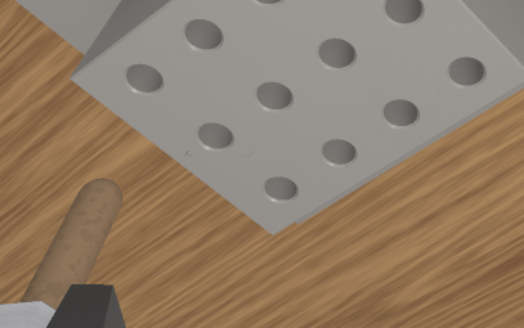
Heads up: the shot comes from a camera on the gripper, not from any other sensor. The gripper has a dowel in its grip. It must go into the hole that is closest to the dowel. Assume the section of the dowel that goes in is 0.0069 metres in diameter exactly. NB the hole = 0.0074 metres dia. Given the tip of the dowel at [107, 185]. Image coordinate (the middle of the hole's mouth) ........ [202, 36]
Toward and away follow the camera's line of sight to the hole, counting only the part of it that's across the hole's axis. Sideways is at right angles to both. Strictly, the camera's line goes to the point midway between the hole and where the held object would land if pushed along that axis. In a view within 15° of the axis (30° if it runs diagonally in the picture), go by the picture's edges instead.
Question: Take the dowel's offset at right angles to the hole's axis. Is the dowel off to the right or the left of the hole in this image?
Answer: The left

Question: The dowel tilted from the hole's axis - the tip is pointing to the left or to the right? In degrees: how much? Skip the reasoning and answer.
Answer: Left, 1°

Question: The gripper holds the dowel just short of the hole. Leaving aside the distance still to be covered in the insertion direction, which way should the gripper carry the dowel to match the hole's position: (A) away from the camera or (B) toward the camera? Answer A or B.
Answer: B

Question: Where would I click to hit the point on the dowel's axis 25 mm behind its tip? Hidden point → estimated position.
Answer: [41, 315]

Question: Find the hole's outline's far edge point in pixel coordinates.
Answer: [196, 49]

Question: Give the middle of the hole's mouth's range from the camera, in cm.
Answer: 18.3 cm

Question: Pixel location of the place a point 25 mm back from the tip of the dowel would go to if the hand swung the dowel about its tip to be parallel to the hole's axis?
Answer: [39, 315]

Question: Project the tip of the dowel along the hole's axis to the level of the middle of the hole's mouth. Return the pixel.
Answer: [180, 44]

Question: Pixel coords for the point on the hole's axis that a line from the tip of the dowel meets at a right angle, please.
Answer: [134, 176]
